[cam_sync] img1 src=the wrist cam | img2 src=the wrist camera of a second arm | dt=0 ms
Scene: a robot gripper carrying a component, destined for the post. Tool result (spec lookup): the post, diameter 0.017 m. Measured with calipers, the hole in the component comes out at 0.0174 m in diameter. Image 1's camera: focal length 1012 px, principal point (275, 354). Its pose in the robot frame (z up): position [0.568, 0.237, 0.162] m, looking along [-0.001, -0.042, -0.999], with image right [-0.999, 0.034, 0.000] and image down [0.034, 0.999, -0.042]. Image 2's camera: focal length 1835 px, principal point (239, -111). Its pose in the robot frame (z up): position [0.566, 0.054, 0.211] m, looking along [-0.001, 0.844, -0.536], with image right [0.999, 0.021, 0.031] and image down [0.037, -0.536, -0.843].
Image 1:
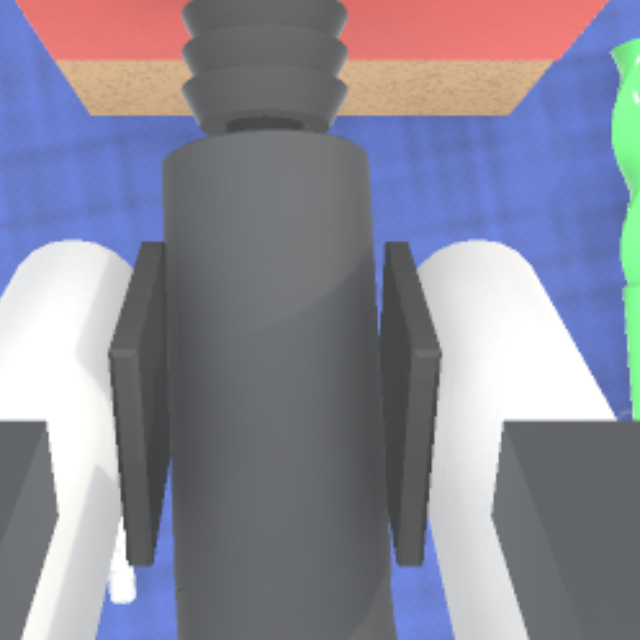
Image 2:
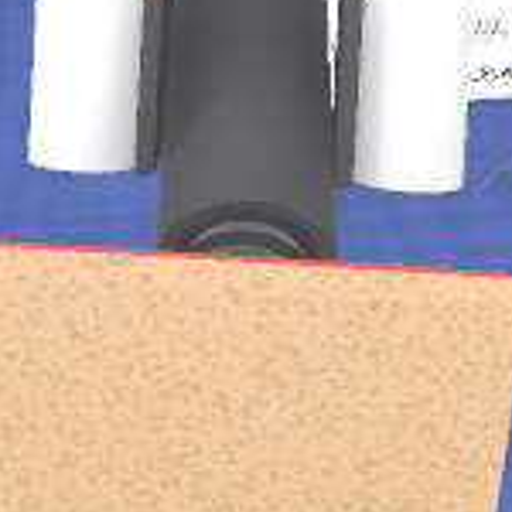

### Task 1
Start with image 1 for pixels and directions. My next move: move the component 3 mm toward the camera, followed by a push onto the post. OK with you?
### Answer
Not yet. Swing the component's rear end 2.5° left and 4.5° away from the camera, pivoting on its leading end. Then make that move, and guide it straight on.
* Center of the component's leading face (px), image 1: (265, 163)
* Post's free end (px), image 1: (265, 127)
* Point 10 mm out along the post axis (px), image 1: (265, 225)
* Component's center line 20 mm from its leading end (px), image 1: (273, 354)
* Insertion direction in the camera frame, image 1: [0.00, -1.00, 0.04]
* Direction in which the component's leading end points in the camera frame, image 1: [-0.04, -0.99, 0.12]
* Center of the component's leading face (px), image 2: (246, 262)
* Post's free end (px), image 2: (245, 264)
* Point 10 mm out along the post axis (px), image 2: (250, 205)
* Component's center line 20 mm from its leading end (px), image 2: (248, 142)
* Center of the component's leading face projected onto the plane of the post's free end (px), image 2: (245, 281)
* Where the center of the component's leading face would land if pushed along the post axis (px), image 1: (265, 134)
